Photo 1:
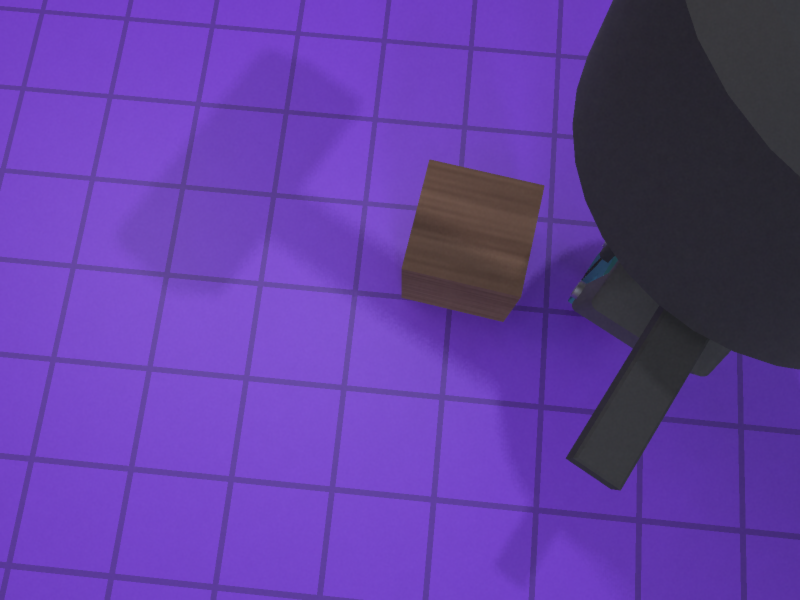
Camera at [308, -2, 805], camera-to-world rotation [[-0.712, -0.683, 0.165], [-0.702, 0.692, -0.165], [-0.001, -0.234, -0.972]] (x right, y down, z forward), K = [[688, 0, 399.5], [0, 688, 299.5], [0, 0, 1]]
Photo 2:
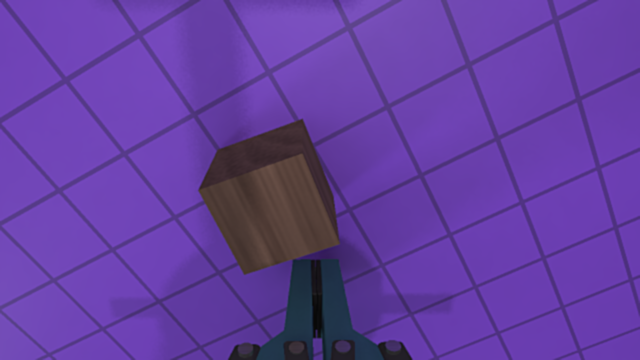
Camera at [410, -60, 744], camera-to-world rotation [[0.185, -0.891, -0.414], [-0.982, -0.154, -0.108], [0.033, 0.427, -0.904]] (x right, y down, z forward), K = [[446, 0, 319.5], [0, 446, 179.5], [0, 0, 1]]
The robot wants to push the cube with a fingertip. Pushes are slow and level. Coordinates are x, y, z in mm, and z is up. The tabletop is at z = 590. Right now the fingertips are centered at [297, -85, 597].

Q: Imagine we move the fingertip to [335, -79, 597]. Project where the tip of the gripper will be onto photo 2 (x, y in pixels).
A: [318, 196]

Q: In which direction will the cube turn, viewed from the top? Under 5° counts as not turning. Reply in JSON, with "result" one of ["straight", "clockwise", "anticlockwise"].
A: {"result": "anticlockwise"}
